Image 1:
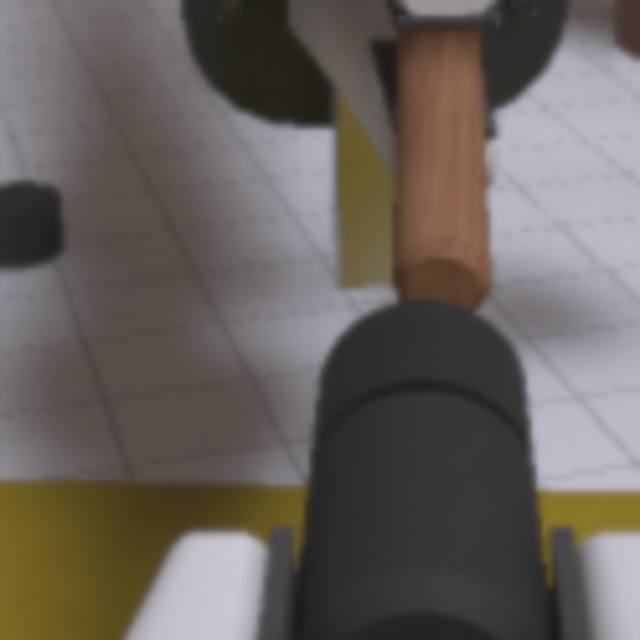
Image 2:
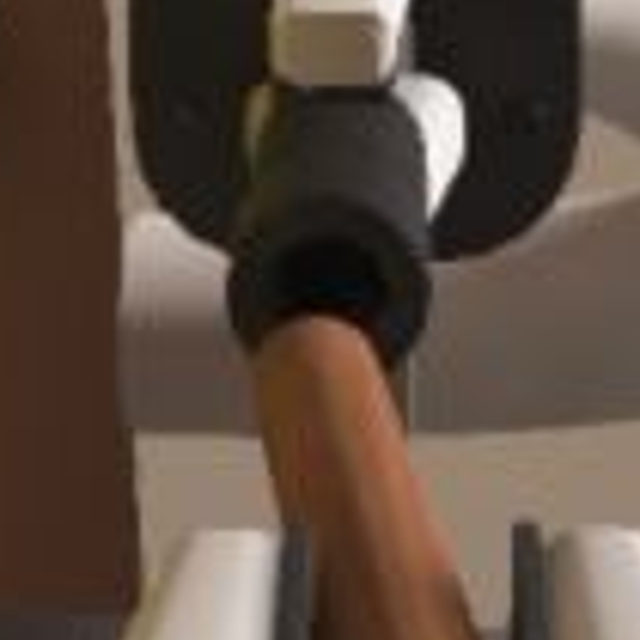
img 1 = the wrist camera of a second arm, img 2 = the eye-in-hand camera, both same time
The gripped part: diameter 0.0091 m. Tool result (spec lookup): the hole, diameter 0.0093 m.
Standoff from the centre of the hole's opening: 21.0 mm
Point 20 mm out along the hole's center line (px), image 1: (422, 287)
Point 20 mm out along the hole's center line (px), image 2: (318, 390)
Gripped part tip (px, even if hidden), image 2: (311, 372)
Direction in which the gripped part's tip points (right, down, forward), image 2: [-0.14, -0.20, 0.97]
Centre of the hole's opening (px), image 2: (327, 295)
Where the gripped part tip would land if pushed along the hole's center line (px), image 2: (322, 274)

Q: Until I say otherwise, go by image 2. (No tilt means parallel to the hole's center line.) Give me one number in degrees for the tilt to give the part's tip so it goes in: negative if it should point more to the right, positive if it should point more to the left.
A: -8.5°

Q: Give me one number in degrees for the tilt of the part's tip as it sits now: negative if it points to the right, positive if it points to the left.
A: +8.5°
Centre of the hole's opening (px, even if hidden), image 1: (422, 392)
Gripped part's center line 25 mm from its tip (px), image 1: (440, 150)
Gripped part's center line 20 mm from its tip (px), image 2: (346, 487)

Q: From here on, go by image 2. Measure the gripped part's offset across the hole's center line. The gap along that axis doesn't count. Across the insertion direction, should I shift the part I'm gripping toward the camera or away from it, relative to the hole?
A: I should shift it away from the camera.

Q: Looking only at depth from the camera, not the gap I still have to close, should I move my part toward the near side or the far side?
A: Toward the far side.
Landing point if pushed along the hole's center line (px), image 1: (444, 397)
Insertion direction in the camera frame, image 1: [0.00, 0.31, -0.95]

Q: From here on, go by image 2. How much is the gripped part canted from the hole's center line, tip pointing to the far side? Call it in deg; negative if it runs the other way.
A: +1.0

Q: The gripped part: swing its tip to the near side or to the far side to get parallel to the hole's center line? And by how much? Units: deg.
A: Near side, 1.0 degrees
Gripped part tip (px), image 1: (442, 287)

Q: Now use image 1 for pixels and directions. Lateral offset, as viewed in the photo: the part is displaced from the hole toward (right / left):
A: Right

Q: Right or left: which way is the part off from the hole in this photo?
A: It's off to the right.
